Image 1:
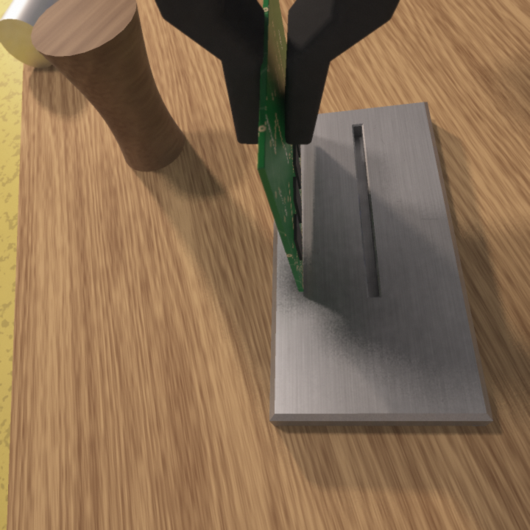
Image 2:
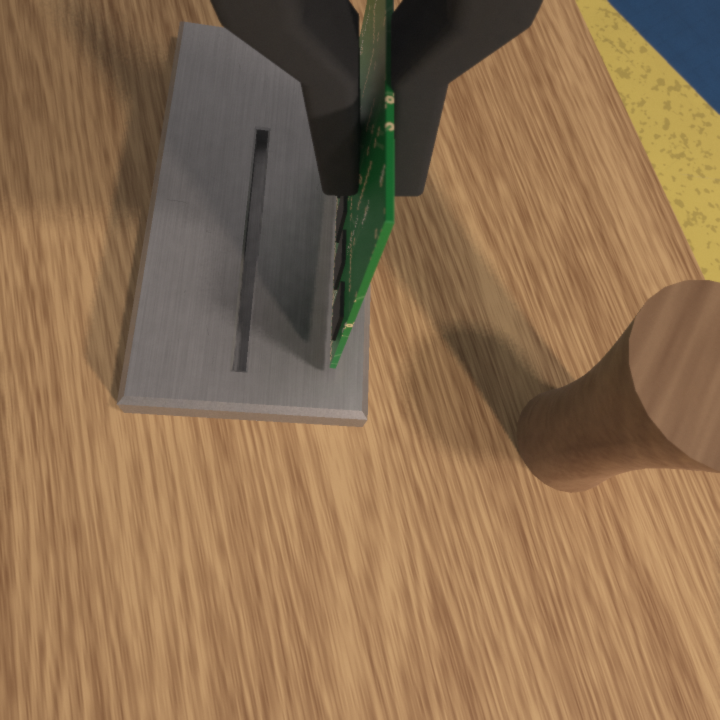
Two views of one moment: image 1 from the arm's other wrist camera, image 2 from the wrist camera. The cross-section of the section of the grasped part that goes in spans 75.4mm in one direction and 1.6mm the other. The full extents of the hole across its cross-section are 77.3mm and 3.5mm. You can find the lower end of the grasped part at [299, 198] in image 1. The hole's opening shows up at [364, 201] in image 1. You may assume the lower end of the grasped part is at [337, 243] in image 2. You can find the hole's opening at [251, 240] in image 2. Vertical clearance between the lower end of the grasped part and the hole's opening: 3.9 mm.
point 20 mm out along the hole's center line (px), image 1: [366, 165]
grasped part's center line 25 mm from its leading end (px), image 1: [289, 155]
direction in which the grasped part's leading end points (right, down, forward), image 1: [0.20, 0.43, 0.88]
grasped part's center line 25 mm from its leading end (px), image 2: [352, 188]
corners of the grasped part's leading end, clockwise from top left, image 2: [338, 141], [343, 141], [335, 363], [329, 362]
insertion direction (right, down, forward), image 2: [-0.15, 0.32, 0.93]
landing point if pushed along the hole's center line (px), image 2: [335, 250]
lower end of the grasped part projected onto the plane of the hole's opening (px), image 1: [300, 204]

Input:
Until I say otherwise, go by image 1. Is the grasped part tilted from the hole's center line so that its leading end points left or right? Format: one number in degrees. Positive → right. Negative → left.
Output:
1

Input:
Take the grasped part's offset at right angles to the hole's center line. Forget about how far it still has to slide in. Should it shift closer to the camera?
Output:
Yes

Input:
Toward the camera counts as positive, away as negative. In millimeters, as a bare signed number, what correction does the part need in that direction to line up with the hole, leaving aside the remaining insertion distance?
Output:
1

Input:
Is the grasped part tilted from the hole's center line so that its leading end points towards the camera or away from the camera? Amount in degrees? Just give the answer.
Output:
2 degrees away

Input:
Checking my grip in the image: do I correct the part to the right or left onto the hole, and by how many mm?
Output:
Right, 24 mm
